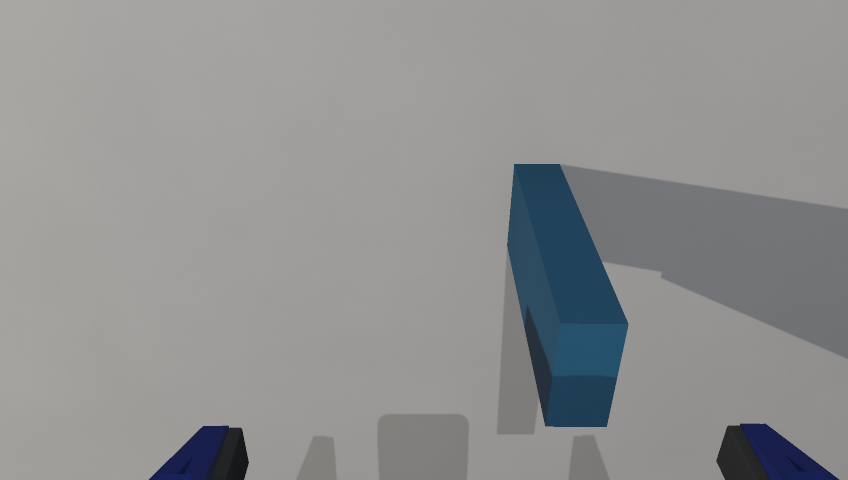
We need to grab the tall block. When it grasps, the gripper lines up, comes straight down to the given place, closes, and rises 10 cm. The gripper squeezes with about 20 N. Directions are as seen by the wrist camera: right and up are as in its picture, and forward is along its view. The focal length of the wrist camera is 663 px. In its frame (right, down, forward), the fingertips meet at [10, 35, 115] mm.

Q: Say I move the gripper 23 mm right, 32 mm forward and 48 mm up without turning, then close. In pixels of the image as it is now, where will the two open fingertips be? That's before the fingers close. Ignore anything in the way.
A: [387, 180] and [757, 178]

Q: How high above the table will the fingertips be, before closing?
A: 39 mm

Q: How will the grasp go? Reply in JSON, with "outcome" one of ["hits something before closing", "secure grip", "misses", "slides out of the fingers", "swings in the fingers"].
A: {"outcome": "misses"}

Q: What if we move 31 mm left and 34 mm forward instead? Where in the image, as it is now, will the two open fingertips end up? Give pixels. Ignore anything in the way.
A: [146, 397] and [513, 396]

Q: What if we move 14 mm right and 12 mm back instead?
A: [315, 467] and [843, 465]
